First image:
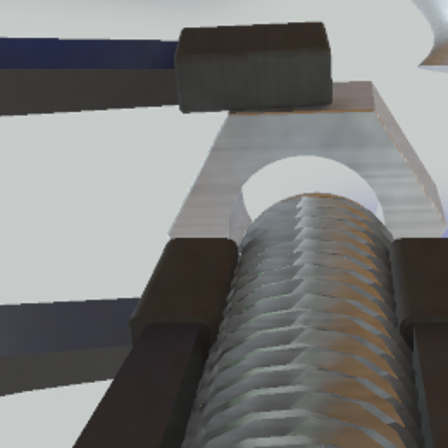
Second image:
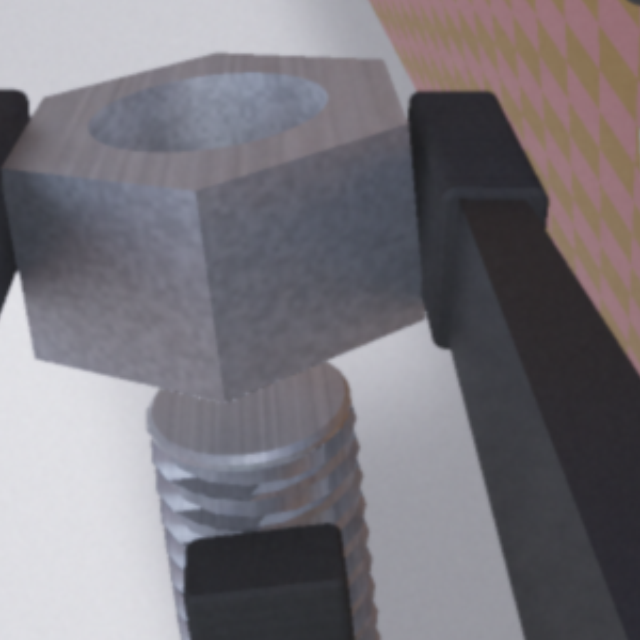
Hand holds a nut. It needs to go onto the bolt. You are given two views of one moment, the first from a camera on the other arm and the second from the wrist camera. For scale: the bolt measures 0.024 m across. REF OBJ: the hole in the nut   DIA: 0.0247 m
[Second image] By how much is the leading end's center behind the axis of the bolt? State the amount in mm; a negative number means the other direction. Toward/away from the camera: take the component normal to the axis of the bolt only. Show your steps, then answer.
The second image: leading end at (232, 289), bolt at (248, 396)
The first image: leading end at (307, 230), bolt at (317, 267)
Let g be the gap along the axis, d the offset away from the second image's camera, and s the offset to the right in the second image
s ≈ -0.2 mm
In the second image it looks 11.1 mm out along the axis: 0.85 g + 0.52 d = 11.1
In the first image it looks -2.1 mm across the axis (right is positive): 1.0 d - 0.02 s = -2.1
Solving: g = 14.3 mm, d = -2.1 mm
So: -2.1

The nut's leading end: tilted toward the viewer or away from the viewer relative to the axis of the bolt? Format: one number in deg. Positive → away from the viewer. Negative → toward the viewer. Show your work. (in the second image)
If it were straight, the nut would be seen about 64° from end-on
It's seen about 64° from end-on
Its rear end leans 64 - 64 = 0°
So: 0
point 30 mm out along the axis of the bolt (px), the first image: (322, 197)
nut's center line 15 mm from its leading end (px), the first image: (310, 199)
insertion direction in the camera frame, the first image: [0.00, 0.34, -0.94]
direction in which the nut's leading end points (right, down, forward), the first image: [0.00, 0.34, -0.94]
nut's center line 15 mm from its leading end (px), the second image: (214, 158)
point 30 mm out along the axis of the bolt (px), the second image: (214, 144)
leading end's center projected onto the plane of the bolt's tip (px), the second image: (247, 406)
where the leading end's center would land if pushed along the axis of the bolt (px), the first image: (303, 267)
